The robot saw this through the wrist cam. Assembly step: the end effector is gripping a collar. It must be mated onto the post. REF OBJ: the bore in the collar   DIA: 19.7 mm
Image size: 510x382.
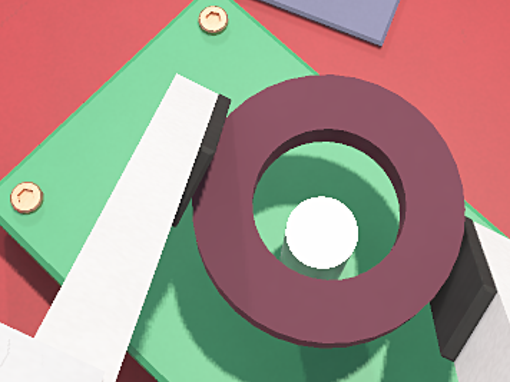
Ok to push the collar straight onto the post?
Yes. It's lined up and straight, so slide it straight on.
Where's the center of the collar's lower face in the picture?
(325,212)
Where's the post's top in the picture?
(321,232)
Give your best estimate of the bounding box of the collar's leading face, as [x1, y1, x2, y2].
[194, 89, 456, 347]
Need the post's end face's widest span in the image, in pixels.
72 px
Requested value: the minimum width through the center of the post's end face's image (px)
70 px
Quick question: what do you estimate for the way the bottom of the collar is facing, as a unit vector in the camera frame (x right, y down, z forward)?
[-0.06, 0.37, 0.93]
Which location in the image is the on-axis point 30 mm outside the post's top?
(342,173)
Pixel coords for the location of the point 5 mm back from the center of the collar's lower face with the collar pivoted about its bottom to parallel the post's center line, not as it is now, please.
(329,203)
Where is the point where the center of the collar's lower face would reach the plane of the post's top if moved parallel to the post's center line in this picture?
(323,220)
